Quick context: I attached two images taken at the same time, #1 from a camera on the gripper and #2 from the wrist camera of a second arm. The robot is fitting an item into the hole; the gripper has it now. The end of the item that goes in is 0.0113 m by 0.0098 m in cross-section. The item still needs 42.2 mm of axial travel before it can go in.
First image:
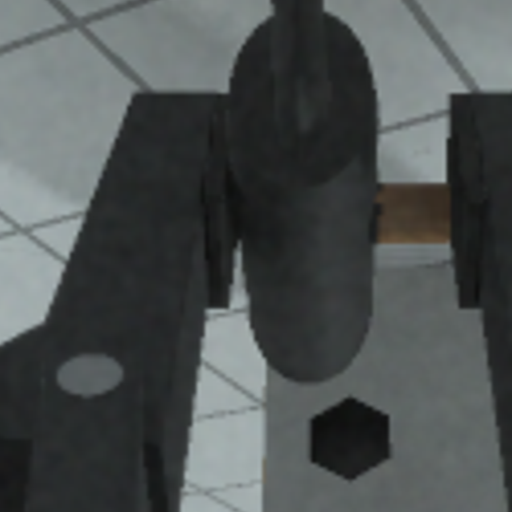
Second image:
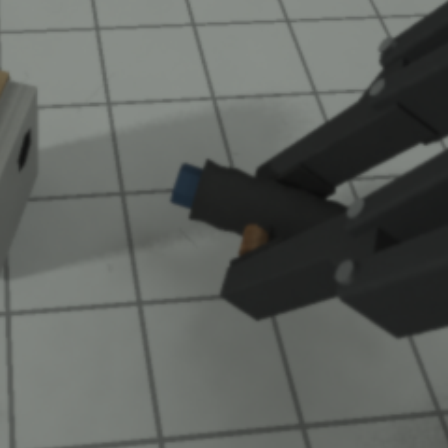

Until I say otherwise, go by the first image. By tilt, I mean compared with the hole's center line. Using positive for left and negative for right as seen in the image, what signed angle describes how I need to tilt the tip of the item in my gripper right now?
-6°
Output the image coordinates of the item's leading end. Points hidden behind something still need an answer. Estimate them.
(311, 319)
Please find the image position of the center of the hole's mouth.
(349, 438)
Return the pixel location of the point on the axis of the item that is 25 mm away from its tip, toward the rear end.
(306, 205)
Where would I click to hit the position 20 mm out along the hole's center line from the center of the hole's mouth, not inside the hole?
(333, 382)
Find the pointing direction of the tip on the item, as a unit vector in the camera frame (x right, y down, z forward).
[0.00, 0.60, 0.80]
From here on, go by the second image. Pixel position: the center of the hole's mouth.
(24, 150)
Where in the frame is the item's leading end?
(176, 182)
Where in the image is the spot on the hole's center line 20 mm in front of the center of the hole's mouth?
(95, 166)
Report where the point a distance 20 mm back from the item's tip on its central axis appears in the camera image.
(249, 206)
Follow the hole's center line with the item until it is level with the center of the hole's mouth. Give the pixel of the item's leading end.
(24, 145)
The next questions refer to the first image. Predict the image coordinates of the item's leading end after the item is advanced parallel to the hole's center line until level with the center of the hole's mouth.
(350, 451)
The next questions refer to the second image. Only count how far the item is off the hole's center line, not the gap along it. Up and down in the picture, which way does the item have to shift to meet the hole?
Down
